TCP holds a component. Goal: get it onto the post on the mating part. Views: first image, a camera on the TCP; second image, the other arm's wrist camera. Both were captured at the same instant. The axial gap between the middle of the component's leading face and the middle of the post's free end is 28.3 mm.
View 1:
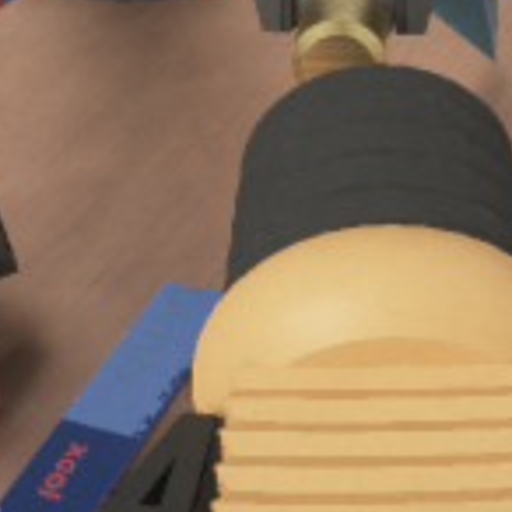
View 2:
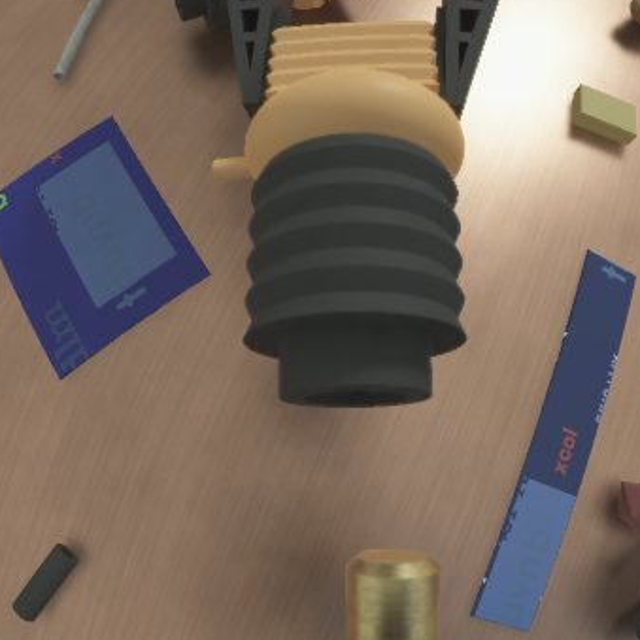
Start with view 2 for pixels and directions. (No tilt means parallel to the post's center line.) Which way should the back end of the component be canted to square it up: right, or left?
It should be canted right.
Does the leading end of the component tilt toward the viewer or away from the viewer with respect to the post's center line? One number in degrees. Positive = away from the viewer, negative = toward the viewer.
-4
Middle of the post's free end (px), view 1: [338, 68]
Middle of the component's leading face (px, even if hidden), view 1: [377, 146]
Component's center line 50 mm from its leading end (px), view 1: [388, 384]
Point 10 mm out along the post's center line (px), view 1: [336, 93]
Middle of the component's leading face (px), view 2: [355, 398]
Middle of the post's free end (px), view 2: [393, 555]
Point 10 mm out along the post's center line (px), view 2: [394, 501]
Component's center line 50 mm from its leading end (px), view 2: [354, 156]
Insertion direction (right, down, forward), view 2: [-0.01, 1.00, -0.02]
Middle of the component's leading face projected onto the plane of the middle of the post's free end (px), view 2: [353, 555]
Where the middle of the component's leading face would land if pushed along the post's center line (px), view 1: [378, 68]
